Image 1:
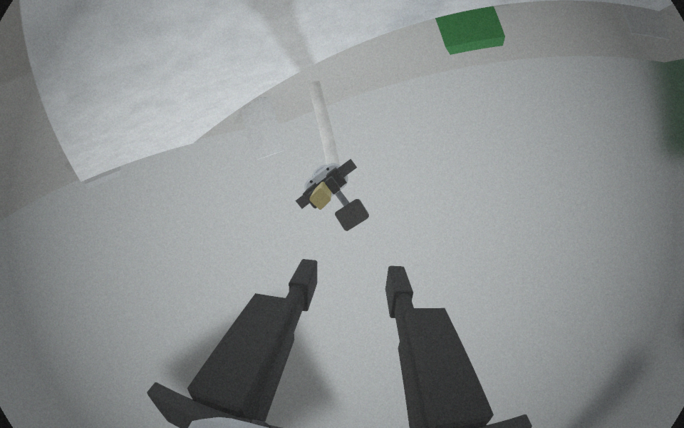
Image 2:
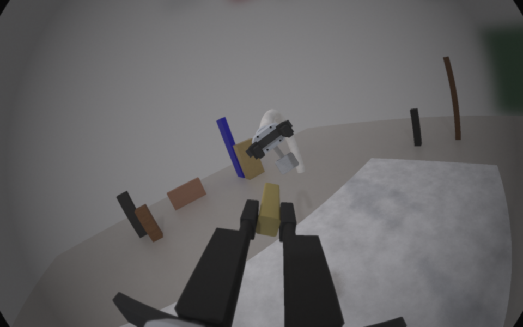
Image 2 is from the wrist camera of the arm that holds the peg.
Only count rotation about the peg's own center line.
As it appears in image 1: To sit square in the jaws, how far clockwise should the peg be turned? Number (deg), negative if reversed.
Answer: +7

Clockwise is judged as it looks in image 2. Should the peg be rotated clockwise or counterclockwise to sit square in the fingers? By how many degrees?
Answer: Counterclockwise, 7°
